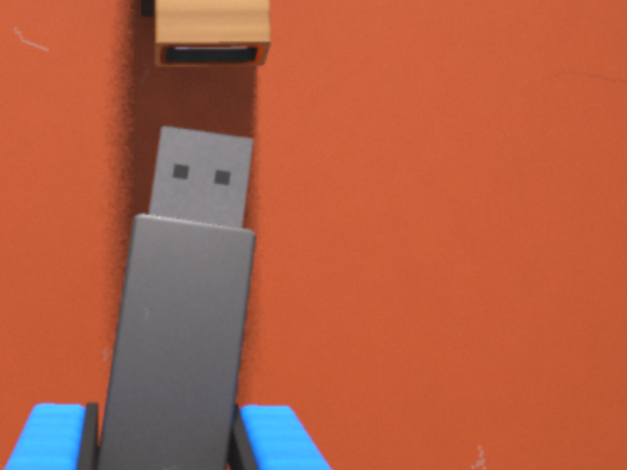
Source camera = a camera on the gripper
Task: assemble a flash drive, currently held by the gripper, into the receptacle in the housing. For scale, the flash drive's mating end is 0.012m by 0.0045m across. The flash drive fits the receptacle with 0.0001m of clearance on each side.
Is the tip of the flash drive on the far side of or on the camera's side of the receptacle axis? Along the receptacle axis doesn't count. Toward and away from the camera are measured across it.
camera's side
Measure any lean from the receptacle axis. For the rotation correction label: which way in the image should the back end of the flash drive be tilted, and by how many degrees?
Right, 8.5°
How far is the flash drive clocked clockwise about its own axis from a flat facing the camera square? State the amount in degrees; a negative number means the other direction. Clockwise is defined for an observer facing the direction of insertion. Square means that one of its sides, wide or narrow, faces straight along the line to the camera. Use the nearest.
2.5
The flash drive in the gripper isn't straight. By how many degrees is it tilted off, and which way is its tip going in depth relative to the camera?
2.9°, tip toward the camera
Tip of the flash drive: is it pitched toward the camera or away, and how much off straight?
Toward, 2.9°
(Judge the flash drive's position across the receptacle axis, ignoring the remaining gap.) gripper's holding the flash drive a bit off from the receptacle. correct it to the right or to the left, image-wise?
to the right
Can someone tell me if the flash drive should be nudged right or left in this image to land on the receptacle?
It should be nudged right.
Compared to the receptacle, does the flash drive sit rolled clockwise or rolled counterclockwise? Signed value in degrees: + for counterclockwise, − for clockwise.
-1.3
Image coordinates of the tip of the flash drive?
[206, 136]
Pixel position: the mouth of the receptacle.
[211, 54]
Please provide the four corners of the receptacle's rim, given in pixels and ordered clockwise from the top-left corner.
[166, 47], [258, 46], [254, 61], [165, 62]
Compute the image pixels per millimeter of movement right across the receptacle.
7.4
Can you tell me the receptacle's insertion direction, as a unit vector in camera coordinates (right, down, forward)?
[0.01, -0.98, 0.21]
